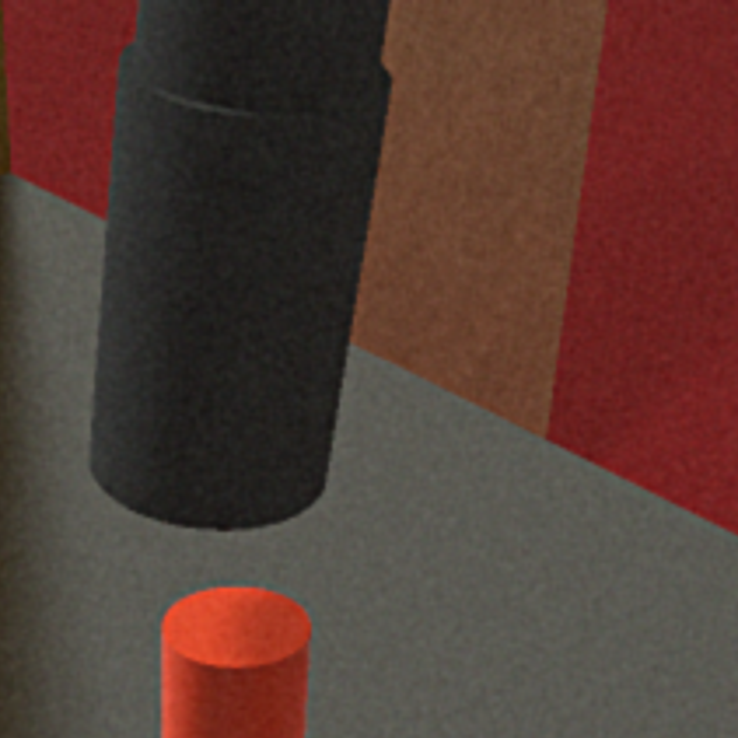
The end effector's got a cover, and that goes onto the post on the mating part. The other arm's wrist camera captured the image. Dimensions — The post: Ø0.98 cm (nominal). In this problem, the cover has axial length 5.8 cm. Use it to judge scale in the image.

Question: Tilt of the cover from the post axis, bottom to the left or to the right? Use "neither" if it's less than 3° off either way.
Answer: left
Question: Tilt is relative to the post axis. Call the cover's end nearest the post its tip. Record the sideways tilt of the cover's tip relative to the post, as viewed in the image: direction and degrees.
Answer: Left, 5.6°
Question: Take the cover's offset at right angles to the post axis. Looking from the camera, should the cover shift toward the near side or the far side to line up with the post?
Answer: Near side
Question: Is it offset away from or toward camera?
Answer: Away
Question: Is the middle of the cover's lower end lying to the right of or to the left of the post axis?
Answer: left
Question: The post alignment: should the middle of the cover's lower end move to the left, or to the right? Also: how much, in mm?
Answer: right, 2.1 mm
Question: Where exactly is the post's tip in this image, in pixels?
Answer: (236, 625)
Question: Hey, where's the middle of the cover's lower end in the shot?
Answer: (206, 472)
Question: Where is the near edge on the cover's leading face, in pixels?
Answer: (204, 532)
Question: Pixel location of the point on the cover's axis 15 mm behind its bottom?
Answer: (235, 238)
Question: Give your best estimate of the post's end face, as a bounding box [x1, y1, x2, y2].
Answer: [162, 587, 310, 666]
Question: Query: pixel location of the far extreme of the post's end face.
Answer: (236, 586)
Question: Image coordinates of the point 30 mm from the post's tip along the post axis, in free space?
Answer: (248, 160)
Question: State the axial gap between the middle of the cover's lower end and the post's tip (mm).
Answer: 9.5 mm
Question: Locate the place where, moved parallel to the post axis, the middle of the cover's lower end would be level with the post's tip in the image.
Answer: (205, 602)
